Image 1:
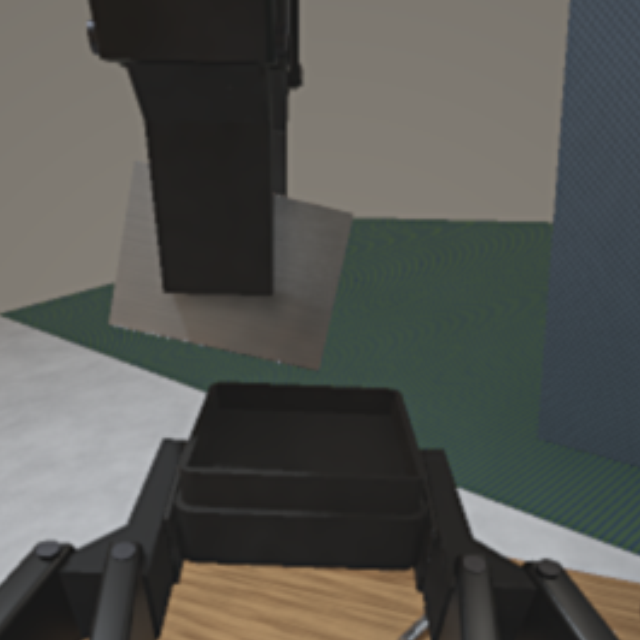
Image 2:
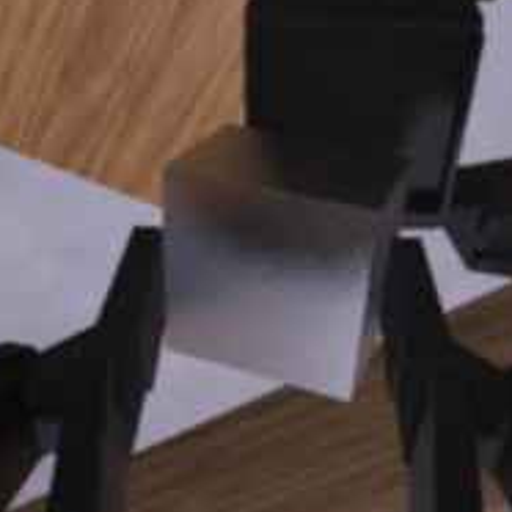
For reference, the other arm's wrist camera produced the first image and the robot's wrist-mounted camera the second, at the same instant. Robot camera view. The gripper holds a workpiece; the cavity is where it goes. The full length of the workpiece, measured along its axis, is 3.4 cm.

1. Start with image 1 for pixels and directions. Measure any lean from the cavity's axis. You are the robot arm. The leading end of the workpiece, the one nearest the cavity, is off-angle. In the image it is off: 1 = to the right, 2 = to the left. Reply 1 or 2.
2

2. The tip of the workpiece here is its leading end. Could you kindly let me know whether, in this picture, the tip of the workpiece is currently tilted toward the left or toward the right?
The tip is tilted toward the left.

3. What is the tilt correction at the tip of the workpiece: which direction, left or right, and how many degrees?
Right, 11°

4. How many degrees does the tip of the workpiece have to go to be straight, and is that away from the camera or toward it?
19°, away from the camera

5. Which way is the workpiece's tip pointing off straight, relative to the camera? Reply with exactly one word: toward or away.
toward

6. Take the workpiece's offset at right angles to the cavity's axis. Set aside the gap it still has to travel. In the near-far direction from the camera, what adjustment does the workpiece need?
Move it nearer the camera.

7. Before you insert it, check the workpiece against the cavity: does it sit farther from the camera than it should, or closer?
Farther

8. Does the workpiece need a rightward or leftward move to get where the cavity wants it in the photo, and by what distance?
Rightward, 20 mm

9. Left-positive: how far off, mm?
20 mm

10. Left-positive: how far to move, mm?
-20 mm
